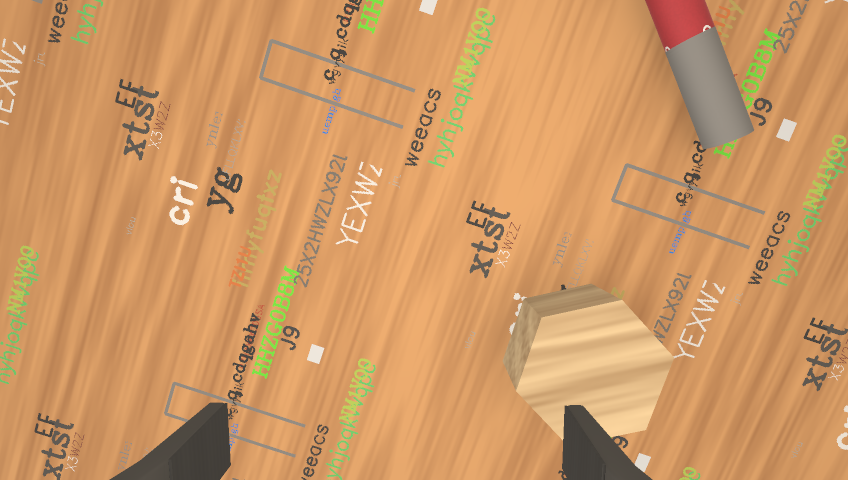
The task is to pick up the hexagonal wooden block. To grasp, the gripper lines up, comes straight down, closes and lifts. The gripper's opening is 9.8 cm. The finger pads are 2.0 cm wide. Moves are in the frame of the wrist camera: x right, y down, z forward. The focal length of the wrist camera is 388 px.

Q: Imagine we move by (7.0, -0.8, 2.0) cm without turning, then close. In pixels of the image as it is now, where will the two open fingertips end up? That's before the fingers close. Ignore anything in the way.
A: (460, 382) and (746, 384)

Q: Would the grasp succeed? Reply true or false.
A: false
